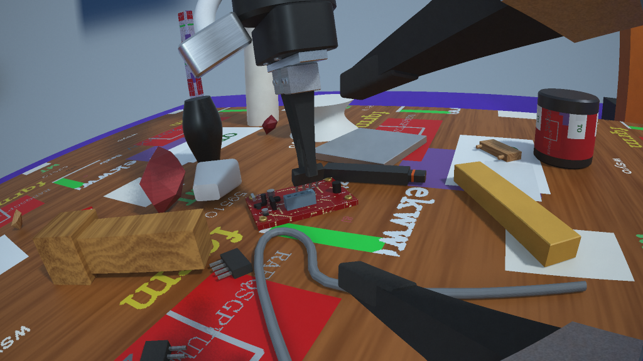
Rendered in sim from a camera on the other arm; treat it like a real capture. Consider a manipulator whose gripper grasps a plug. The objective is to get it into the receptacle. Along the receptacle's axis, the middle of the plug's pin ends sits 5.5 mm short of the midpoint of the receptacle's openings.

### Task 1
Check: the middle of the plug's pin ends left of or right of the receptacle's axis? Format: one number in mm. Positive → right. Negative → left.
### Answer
6.1
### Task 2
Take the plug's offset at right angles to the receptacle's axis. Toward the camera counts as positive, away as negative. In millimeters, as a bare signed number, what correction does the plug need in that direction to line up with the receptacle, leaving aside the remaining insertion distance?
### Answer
-5.0
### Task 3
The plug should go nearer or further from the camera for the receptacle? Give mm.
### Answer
Further, 5.0 mm.
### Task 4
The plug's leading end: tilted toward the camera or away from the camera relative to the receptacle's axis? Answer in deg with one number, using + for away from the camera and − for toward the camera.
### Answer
26
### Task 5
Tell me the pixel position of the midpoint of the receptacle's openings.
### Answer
[299, 193]
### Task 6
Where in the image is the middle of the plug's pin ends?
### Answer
[306, 188]
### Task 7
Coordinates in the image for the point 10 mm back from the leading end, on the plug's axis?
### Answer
[307, 179]
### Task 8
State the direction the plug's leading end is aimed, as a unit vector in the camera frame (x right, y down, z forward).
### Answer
[-0.08, 0.68, 0.73]
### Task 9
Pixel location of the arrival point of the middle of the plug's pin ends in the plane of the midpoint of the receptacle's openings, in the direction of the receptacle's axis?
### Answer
[307, 195]
